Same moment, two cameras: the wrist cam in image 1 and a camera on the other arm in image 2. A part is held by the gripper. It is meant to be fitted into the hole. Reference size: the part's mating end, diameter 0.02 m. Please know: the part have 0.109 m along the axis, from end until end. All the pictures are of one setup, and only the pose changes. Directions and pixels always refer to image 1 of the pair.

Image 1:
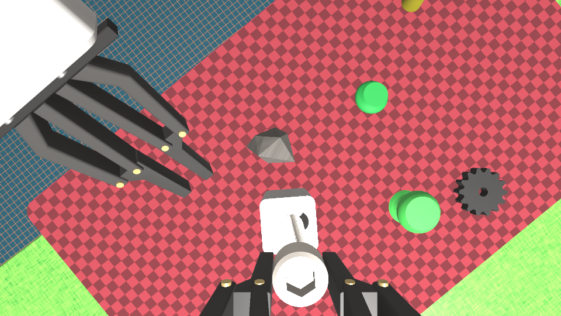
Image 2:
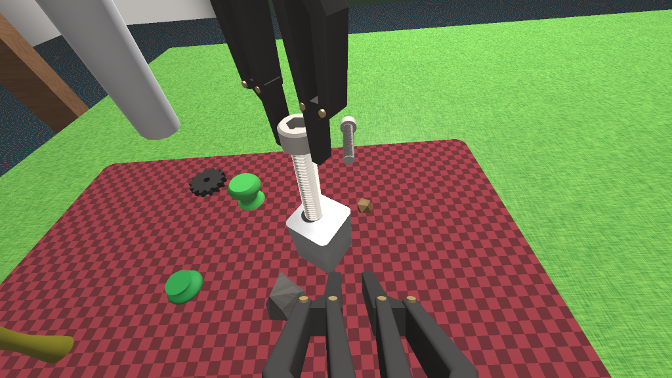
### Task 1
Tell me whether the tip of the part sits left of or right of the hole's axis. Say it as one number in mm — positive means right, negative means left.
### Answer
-5.6
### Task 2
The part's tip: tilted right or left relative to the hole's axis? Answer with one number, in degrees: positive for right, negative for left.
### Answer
0
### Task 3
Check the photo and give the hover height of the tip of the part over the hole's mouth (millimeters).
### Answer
4.8

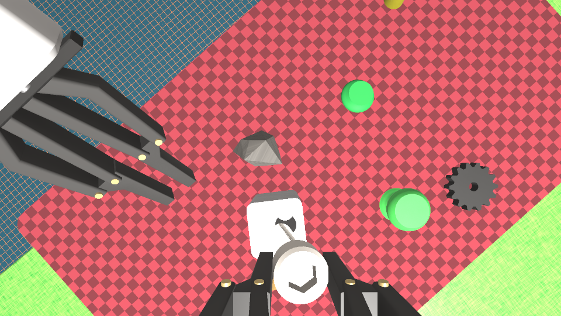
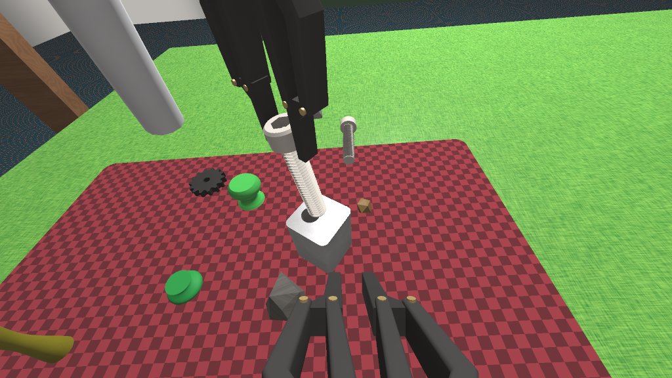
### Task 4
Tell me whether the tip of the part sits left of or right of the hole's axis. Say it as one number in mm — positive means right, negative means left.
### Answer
-4.7
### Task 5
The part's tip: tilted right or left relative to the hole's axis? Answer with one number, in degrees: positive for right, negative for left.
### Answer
-6
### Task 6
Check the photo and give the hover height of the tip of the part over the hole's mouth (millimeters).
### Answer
4.0
